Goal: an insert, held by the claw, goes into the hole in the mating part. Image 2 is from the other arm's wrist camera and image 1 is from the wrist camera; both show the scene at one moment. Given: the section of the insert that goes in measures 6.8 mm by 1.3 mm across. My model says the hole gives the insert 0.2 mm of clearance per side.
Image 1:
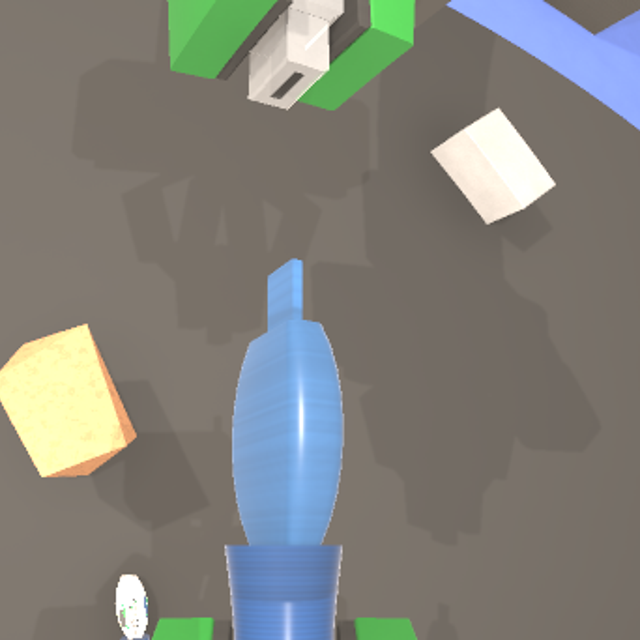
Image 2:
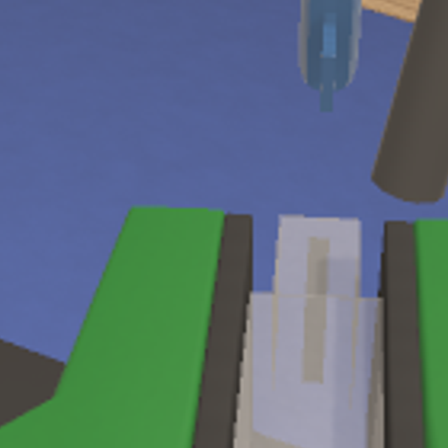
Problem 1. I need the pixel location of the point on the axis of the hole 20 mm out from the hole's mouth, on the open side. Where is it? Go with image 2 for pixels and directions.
[324, 137]
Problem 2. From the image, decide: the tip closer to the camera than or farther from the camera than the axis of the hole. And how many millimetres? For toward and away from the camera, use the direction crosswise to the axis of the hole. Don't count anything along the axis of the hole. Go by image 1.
0 mm
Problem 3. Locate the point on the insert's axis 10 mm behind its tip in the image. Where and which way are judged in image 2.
[329, 37]
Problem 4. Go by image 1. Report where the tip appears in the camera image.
[284, 268]
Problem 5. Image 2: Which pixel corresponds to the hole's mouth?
[317, 272]
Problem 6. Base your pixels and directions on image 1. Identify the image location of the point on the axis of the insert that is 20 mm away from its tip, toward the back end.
[283, 419]
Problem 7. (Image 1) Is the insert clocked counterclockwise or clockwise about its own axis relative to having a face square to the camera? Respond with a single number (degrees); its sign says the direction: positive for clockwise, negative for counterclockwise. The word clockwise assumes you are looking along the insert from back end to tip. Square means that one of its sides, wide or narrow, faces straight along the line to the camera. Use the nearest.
+27
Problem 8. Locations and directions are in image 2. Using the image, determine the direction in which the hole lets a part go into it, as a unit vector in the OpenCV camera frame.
[0.00, 0.66, -0.75]
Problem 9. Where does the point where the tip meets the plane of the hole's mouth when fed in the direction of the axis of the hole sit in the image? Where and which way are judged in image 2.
[317, 272]
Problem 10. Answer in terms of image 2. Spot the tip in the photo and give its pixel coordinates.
[327, 84]
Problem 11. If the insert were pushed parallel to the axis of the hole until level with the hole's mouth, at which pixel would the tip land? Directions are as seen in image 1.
[287, 86]
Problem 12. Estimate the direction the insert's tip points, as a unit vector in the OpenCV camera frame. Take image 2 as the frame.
[0.00, 0.67, -0.75]
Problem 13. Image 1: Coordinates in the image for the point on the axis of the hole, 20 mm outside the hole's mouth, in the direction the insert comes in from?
[285, 202]
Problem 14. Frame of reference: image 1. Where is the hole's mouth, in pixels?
[287, 85]
